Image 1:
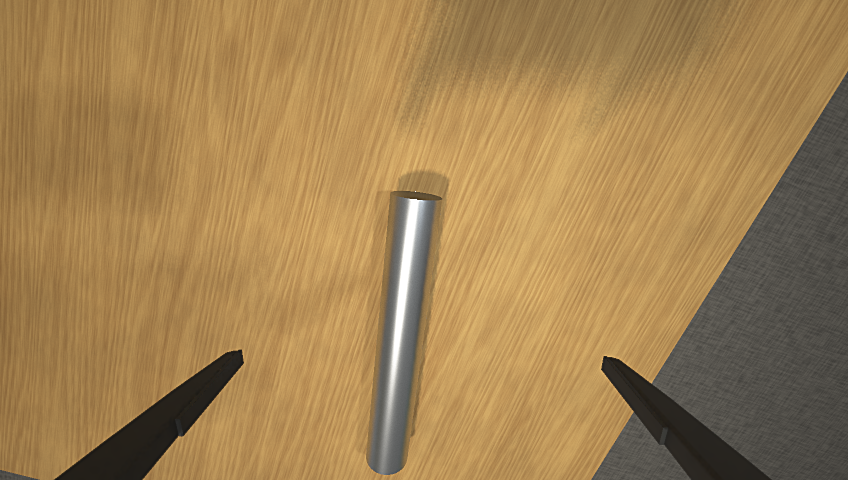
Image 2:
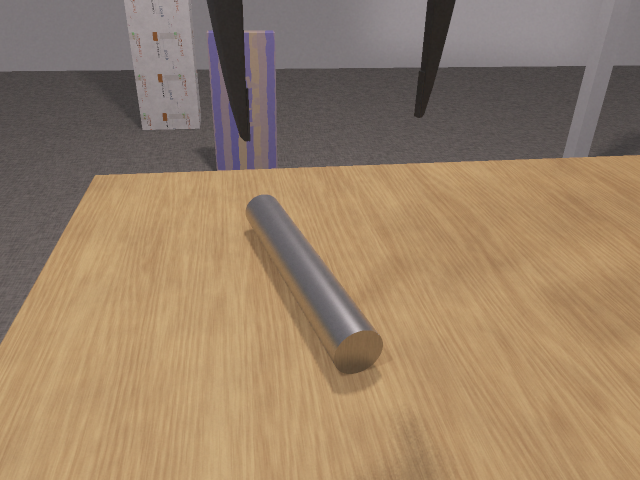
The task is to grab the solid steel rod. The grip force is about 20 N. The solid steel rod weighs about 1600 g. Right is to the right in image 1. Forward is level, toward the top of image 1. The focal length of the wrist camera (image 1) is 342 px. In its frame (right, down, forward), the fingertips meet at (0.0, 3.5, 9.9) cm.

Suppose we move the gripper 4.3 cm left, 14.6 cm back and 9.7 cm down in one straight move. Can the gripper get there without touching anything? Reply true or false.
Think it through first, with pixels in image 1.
Path of the gripper's tip: (422, 359) to (360, 458)
Height above the table: 15.7 cm to 6.0 cm
Nothing is in the way.
Answer: true

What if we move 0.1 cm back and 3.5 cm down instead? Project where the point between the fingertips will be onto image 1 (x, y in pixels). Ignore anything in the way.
(423, 306)

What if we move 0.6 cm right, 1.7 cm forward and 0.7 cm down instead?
(441, 295)
